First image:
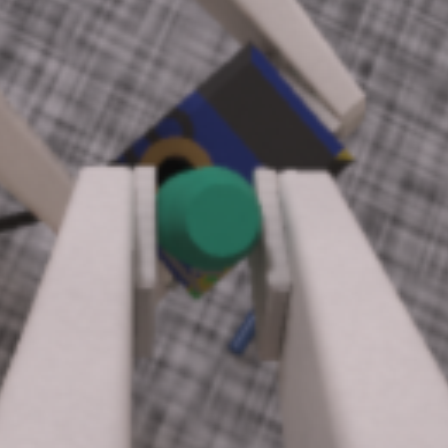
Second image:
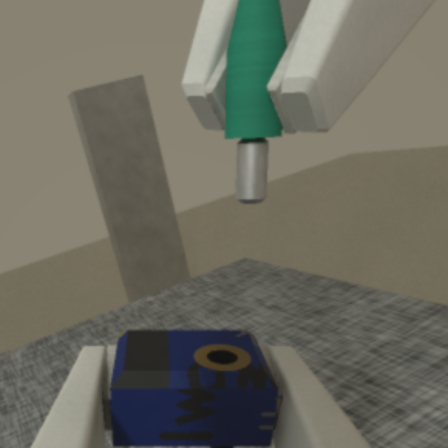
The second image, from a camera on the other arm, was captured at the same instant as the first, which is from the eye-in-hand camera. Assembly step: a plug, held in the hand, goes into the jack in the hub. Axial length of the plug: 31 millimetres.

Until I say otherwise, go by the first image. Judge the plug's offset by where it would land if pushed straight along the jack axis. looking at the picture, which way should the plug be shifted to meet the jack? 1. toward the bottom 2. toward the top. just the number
2
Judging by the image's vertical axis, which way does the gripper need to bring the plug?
Up
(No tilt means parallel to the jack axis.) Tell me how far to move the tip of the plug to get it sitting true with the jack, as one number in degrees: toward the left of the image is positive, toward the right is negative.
-3°
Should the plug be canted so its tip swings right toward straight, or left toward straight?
Right
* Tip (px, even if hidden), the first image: (184, 216)
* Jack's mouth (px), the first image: (175, 176)
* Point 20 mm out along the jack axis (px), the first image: (182, 170)
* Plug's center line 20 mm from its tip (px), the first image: (206, 218)
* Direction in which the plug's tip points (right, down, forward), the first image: [-0.05, 0.09, 1.00]
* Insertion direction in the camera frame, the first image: [0.01, 0.09, 1.00]
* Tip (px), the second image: (250, 202)
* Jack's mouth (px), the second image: (222, 357)
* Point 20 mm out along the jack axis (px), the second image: (228, 260)
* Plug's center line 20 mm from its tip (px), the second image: (255, 80)
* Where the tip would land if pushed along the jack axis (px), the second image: (238, 347)
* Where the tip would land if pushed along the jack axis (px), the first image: (174, 215)
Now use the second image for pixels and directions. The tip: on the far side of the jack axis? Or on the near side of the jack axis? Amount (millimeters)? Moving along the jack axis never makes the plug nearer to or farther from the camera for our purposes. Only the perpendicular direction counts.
4.8 mm to the far side
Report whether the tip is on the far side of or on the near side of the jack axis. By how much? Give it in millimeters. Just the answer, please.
4.8 mm to the far side
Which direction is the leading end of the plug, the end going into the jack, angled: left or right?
right
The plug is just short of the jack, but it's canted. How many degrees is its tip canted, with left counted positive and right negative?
-2°
